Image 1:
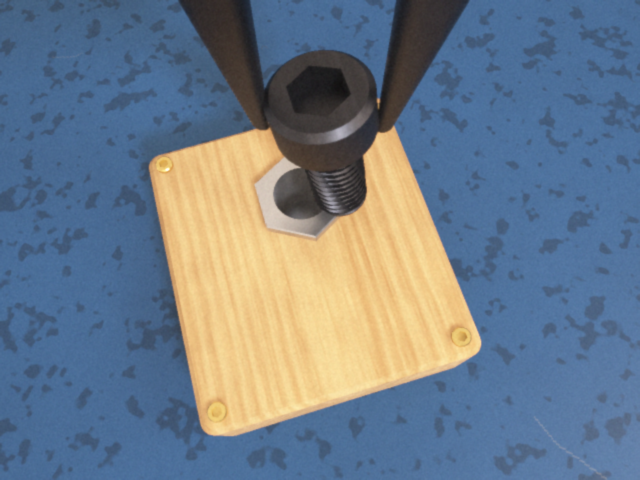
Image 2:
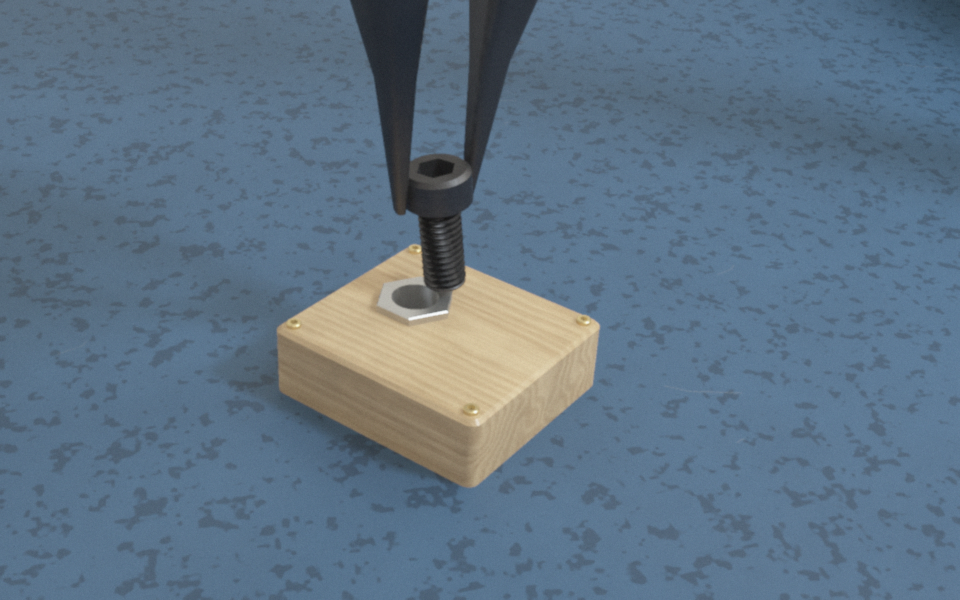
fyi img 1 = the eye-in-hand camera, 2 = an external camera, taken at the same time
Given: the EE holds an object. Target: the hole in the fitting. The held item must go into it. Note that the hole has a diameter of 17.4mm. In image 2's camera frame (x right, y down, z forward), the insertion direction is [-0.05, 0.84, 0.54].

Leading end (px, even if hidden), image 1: (340, 193)
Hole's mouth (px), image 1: (301, 193)
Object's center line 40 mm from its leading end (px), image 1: (322, 110)
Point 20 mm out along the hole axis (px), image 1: (296, 160)
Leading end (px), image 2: (444, 281)
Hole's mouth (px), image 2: (415, 296)
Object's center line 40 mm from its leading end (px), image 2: (437, 186)
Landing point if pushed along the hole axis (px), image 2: (444, 290)
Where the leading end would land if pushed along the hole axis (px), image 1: (340, 199)

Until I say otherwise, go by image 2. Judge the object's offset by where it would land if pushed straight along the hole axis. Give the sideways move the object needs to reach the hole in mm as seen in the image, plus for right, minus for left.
-10.7 mm

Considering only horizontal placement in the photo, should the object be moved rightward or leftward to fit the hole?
It should be moved leftward.

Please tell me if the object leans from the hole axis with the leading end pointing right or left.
Right

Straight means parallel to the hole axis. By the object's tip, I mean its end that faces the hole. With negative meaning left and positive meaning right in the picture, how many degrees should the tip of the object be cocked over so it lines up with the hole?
-6°

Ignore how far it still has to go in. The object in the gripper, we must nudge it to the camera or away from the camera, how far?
To the camera, 5.3 mm.

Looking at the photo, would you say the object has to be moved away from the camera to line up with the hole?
No

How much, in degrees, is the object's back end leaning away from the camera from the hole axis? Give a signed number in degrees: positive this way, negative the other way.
-2

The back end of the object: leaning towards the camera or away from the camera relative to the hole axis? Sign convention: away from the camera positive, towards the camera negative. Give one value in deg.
-2

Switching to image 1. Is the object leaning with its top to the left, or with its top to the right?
Top to the left

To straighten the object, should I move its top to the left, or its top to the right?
Top to the right
